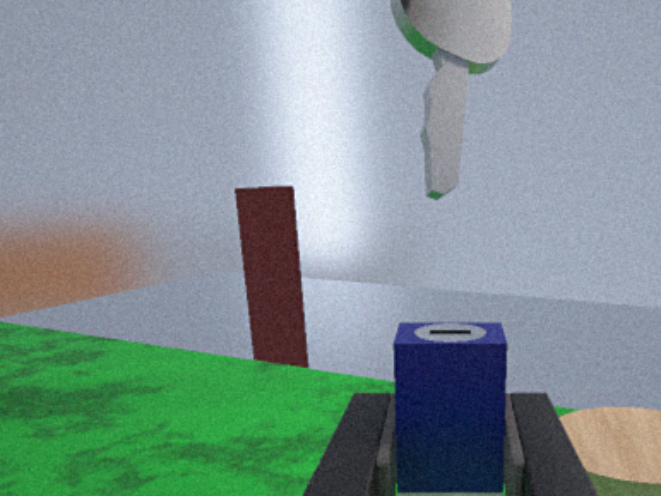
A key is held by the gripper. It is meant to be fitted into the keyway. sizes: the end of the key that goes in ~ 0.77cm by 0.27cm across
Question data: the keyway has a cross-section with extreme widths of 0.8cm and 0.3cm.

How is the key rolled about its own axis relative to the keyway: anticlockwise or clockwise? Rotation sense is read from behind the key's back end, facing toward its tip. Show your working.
Across its tip, its midline runs from (429, 193) to (440, 197)
Matched to the keyway, that would run from (428, 194) to (441, 195)
So it's rolled about 26° anticlockwise
Final answer: anticlockwise
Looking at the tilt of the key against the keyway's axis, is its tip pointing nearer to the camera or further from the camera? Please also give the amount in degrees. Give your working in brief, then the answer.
If it were straight, the key would be seen about 87° from end-on
It's seen about 121° from end-on
Its back end leans 121 - 87 = 34° further from the camera, so its tip points nearer to the camera
Final answer: nearer, 34°
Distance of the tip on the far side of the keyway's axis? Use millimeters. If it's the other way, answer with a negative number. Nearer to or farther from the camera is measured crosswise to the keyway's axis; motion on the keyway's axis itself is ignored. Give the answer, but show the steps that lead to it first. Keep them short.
Tip at (434, 195), keyway at (450, 332)
Gap along the axis ≈ 25.3 mm
Pushed straight in, it lands at (435, 332)
Its miss has a component of 0.2 px nearer to the camera
Scale that way ≈ 1.35 px/mm
Offset = 0.2 / 1.35 = 0.1 mm
Final answer: -0.1
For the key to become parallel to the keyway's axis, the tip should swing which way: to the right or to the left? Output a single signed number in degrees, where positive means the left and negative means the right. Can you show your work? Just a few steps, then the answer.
Tip at (434, 195)
30 mm back along its center line: (448, 56)
If it were straight, that would be at (433, 5)
The difference has a component of 14.7 px to the right
At about 5.64 px/mm, that's 14.7 / 5.64 = 2.6 mm
Its back end leans asin(2.6 / 30) = 5° that way, so its tip points to the left
Final answer: -5
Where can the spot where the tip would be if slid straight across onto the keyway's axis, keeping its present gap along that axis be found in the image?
(450, 195)
